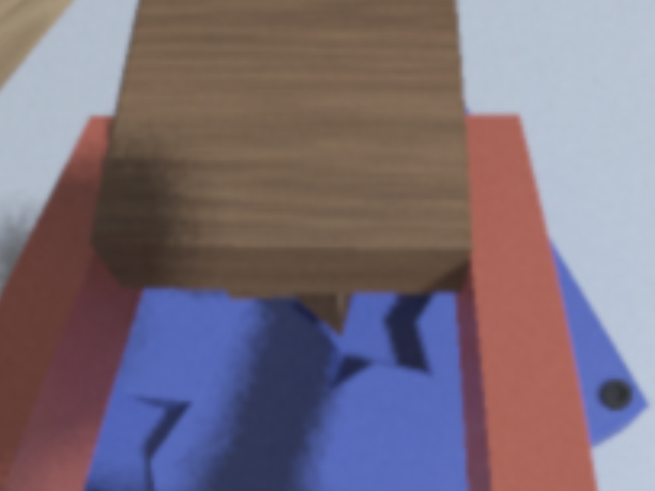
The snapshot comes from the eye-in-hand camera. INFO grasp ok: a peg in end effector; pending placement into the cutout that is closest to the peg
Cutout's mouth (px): [369, 314]
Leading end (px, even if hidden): [314, 250]
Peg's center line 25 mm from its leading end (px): [304, 186]
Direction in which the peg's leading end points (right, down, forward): [0.09, 0.52, 0.85]
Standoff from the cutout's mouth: 35.5 mm
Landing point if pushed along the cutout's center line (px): [349, 302]
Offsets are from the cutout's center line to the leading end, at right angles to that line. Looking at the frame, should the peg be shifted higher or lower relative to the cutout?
Lower
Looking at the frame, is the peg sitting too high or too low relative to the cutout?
Too high
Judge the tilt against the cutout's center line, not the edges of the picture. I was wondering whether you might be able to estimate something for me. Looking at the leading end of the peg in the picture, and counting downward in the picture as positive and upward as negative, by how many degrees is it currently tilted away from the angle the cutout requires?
+5°
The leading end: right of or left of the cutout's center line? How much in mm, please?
4.5 mm left
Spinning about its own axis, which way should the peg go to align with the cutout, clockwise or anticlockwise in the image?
It should go anticlockwise.
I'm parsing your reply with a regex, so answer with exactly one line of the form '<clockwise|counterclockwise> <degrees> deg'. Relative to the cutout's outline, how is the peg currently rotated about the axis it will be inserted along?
clockwise 26 deg
